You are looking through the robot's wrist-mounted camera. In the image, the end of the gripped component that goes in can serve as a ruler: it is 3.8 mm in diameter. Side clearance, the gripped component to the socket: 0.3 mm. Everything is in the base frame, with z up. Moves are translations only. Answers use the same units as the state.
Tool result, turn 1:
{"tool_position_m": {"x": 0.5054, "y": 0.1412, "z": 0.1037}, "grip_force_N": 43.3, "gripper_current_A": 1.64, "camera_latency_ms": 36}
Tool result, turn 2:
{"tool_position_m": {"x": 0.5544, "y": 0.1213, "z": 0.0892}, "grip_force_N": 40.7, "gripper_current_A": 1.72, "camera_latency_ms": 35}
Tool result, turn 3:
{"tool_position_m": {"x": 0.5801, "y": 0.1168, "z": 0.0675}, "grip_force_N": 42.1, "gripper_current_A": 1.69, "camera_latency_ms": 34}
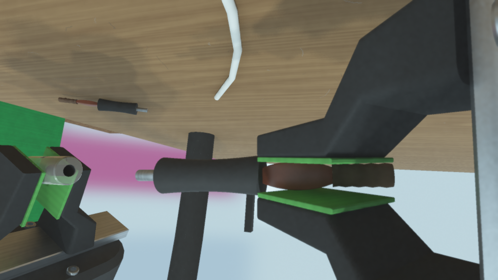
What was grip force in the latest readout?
42.1 N
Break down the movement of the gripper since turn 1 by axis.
{"x": 0.0747, "y": -0.0244, "z": -0.0362}
